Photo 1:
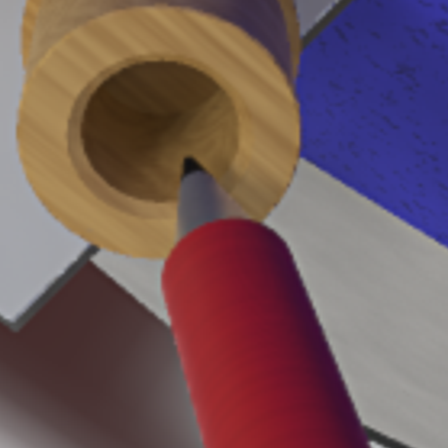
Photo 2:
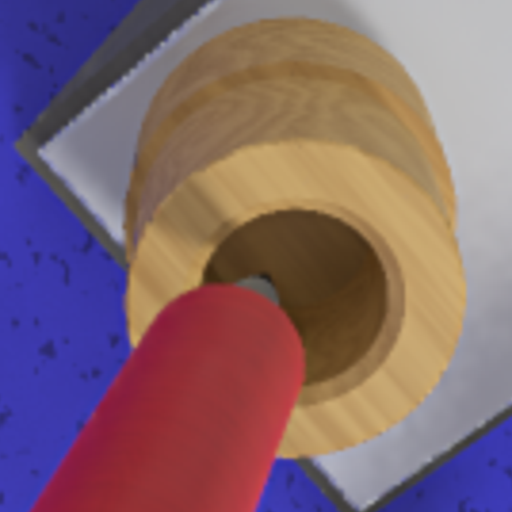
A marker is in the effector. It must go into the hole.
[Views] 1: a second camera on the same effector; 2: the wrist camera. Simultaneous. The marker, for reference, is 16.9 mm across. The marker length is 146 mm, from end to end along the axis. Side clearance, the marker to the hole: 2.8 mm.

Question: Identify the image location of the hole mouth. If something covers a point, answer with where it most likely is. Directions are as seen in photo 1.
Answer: (161,138)
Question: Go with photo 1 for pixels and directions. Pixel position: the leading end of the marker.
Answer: (188,161)
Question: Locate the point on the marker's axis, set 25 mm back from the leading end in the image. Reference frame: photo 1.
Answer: (219,250)
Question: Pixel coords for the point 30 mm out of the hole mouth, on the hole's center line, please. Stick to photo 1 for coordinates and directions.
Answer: (159,243)
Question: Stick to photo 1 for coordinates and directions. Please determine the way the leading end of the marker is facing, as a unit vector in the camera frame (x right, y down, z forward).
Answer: [-0.27, -0.48, 0.83]
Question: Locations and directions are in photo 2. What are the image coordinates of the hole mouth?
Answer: (292,304)
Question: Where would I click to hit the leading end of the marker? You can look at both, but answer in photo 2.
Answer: (264,279)
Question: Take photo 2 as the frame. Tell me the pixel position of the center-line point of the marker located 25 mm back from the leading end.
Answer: (231,343)
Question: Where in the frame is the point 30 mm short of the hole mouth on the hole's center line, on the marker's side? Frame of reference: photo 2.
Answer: (298,396)
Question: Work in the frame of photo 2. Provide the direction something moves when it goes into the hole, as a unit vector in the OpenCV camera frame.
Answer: [0.15, -0.42, 0.90]
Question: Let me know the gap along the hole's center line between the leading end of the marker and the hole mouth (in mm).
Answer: 1.2
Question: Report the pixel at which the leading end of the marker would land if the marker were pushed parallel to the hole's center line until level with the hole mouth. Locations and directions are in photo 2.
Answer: (264,276)
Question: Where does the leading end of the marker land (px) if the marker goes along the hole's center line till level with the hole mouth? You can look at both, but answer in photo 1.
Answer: (188,157)
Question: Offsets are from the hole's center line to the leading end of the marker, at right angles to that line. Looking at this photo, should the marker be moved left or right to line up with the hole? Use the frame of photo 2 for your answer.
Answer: It should be moved right.
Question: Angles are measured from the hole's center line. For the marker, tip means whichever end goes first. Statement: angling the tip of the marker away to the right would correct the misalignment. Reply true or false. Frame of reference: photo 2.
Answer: false
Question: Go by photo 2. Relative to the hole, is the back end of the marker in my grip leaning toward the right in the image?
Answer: No
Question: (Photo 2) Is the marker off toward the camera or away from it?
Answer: toward
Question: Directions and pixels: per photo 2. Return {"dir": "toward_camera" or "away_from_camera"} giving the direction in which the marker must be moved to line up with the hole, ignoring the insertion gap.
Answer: {"dir": "away_from_camera"}
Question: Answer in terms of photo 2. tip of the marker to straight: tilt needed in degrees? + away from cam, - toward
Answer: -3°
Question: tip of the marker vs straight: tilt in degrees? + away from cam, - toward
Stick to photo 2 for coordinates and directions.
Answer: +3°
